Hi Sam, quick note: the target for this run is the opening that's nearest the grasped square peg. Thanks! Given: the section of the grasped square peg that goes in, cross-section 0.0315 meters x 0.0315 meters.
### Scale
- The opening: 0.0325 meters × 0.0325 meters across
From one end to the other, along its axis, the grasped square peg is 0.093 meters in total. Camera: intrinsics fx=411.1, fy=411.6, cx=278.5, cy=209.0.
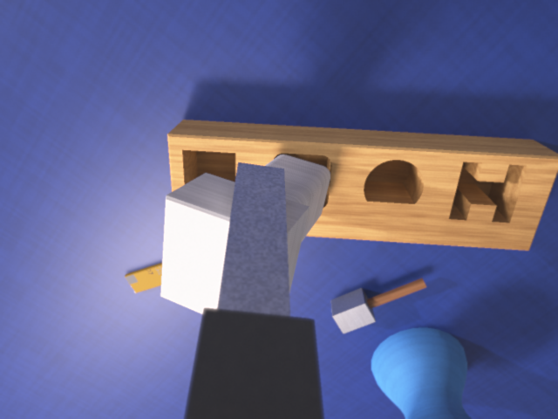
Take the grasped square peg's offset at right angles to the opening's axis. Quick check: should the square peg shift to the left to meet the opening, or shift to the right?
It should shift to the right.
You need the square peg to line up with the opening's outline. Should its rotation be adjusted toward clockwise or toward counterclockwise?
It should be adjusted toward counterclockwise.
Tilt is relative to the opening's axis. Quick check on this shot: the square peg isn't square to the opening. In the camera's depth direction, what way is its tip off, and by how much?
Away from the camera, 3°
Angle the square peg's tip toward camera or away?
toward
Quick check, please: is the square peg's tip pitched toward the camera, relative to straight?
No
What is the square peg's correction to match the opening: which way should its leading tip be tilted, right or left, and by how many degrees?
Left, 18 degrees
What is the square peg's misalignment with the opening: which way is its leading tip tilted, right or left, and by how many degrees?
Right, 18 degrees
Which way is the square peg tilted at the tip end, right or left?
Right
